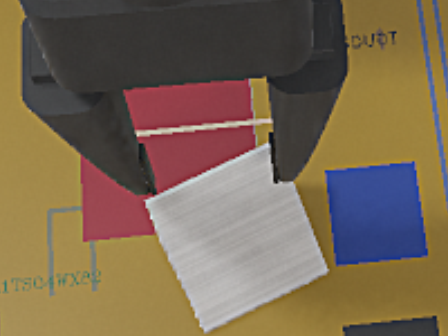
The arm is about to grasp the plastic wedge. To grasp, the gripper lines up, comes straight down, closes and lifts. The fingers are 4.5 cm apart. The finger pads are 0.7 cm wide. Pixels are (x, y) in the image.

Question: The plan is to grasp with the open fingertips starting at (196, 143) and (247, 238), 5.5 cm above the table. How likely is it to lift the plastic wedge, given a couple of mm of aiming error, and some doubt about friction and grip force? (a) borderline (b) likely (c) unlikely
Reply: c
